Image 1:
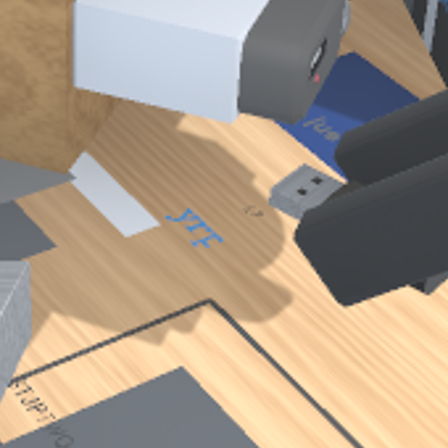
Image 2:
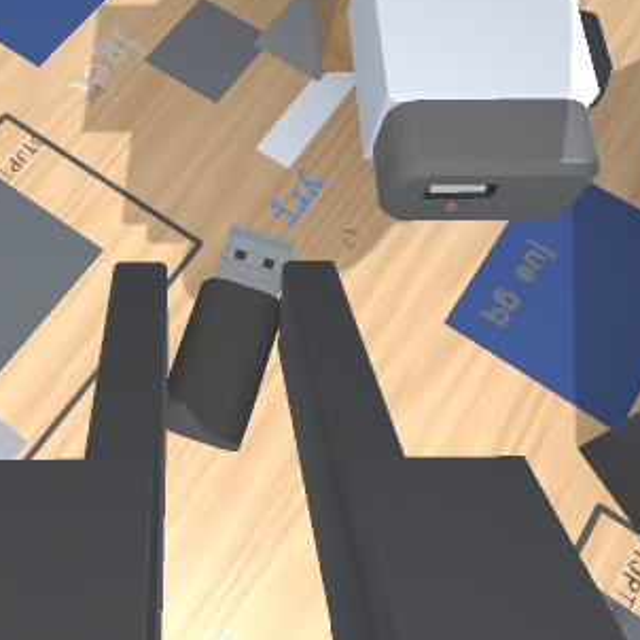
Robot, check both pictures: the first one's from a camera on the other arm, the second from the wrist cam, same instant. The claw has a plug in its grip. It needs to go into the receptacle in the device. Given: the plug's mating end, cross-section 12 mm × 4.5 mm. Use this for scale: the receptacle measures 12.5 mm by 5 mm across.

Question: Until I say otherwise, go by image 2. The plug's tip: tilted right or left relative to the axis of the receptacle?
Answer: Right

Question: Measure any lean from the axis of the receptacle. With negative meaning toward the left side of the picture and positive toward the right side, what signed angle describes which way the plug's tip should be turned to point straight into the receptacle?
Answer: -19°

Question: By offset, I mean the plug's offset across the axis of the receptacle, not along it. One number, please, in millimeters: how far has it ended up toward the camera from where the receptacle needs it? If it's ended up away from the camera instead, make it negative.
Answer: -2.2 mm

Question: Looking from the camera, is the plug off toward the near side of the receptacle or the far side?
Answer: Far side

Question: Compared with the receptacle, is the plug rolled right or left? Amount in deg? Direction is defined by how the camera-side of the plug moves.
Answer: 0 deg
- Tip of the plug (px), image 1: [286, 183]
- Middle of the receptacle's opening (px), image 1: [318, 58]
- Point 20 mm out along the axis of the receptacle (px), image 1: [406, 77]
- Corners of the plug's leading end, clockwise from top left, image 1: [269, 187], [304, 162], [301, 179], [267, 205]
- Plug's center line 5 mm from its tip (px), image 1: [305, 193]
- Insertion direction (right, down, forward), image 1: [-0.96, -0.23, 0.18]
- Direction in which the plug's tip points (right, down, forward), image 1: [-0.81, -0.40, 0.42]
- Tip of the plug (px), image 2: [262, 237]
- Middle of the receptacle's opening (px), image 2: [460, 191]
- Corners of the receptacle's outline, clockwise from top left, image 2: [428, 185], [500, 184], [490, 198], [420, 198]
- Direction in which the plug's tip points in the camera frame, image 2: [0.32, -0.87, 0.38]
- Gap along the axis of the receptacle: 3.6 mm
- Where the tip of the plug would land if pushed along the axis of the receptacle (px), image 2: [261, 219]
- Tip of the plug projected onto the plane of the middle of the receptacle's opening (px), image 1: [269, 179]

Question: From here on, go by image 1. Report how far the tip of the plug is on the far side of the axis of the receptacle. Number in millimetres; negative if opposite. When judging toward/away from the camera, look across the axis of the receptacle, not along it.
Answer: -22.5

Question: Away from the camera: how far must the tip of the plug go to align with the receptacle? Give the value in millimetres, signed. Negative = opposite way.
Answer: 22.5
